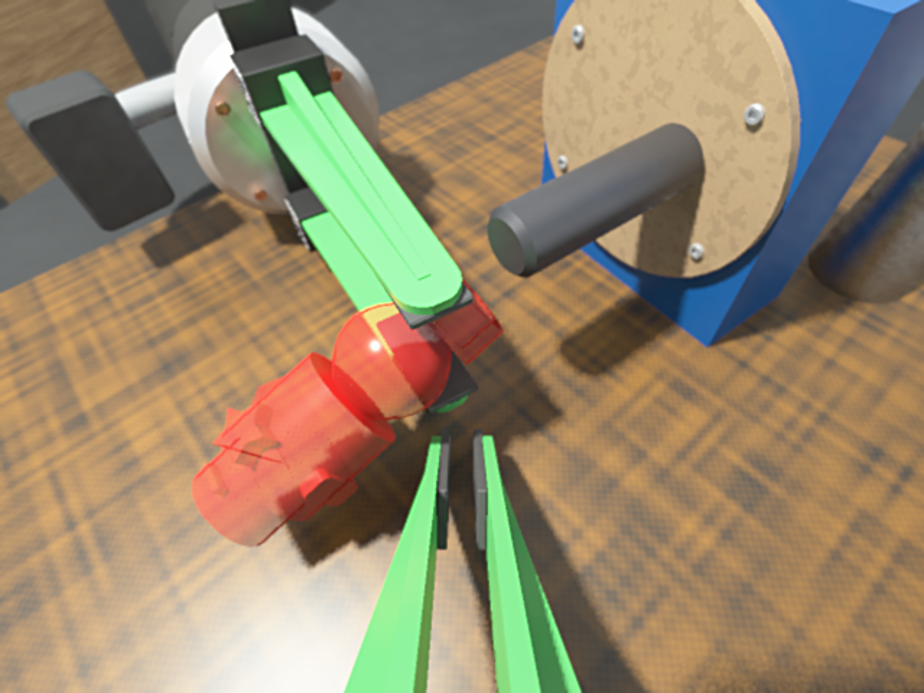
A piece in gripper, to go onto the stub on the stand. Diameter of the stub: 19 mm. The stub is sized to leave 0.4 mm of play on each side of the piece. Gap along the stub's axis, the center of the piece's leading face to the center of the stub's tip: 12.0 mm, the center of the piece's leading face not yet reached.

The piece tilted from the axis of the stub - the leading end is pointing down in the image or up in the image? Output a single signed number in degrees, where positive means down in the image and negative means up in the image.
-14
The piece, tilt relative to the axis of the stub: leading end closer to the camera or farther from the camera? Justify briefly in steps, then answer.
If it were straight, the piece would be seen about 68° from end-on
It's seen about 85° from end-on
Its tail end leans 85 - 68 = 17° farther from the camera, so its leading end points closer to the camera
Final answer: Closer
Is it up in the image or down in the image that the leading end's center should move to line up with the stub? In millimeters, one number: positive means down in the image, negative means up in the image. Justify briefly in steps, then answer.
Leading end at (467, 292), stub at (505, 246)
Gap along the axis ≈ 12.0 mm
Pushed straight on, it lands at (505, 271)
Its miss has a component of 21.5 px down in the image
Scale that way ≈ 3.97 px/mm
Offset = 21.5 / 3.97 = 5.4 mm
Final answer: -5.4
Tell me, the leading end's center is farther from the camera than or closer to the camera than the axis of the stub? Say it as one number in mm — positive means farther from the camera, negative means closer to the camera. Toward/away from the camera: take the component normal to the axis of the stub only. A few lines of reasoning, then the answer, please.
Leading end at (467, 292), stub at (505, 246)
Gap along the axis ≈ 12.0 mm
Pushed straight on, it lands at (505, 271)
Its miss has a component of 11.6 px farther from the camera
Scale that way ≈ 1.82 px/mm
Offset = 11.6 / 1.82 = 6.4 mm
Final answer: 6.4
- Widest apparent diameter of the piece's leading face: 108 px
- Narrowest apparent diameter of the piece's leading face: 10 px
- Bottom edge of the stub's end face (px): (519, 273)
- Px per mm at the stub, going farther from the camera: 1.9
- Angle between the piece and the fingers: 96°
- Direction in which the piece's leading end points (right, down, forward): [0.74, -0.68, 0.01]
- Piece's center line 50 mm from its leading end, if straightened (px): (283, 393)
